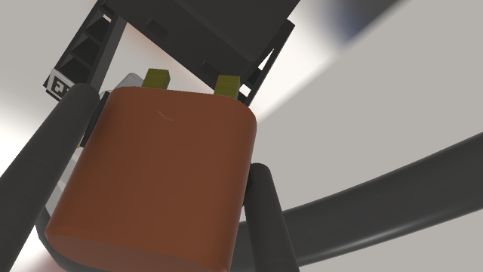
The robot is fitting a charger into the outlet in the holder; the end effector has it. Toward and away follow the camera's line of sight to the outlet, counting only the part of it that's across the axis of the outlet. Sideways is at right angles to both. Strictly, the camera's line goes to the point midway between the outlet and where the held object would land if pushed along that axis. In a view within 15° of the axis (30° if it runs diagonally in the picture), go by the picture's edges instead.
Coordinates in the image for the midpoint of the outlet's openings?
(183, 50)
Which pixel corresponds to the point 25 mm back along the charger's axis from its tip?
(173, 140)
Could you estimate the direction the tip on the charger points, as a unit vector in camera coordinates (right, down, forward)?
[0.23, -0.80, 0.56]
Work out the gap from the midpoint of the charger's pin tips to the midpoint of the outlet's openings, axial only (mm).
7.7 mm
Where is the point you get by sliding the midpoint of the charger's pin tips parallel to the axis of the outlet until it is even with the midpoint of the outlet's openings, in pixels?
(207, 60)
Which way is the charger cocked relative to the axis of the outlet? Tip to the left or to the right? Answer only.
Left
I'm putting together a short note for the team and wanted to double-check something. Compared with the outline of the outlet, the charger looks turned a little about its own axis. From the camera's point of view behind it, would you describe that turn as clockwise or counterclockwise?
Counterclockwise
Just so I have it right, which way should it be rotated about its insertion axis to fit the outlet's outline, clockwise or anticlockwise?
Clockwise
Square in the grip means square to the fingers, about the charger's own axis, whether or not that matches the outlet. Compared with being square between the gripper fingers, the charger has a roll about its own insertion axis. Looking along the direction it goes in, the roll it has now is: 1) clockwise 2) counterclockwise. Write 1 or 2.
2
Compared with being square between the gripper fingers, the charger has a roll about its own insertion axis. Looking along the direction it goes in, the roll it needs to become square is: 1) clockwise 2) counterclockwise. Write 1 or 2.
1
